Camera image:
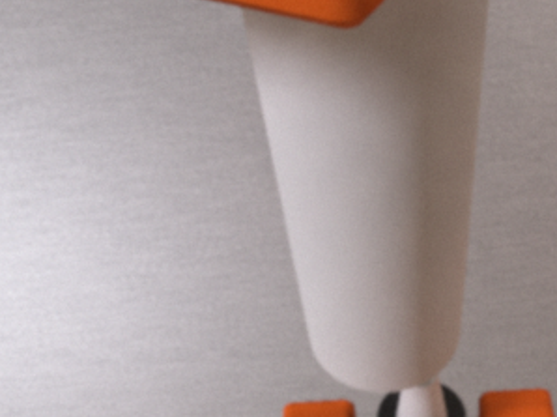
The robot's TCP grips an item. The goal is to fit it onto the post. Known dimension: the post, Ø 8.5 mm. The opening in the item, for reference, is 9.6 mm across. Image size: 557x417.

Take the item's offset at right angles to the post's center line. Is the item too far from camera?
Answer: Yes
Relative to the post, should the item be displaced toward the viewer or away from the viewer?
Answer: Toward the viewer
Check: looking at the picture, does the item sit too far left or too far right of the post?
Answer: Too far left
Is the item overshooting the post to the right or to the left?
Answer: left
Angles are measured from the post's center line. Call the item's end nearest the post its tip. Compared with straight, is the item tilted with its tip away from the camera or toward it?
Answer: It's tilted with its tip away from the camera.
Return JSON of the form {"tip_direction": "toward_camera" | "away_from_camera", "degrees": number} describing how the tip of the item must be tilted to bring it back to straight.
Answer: {"tip_direction": "toward_camera", "degrees": 2.9}
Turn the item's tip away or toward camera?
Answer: toward
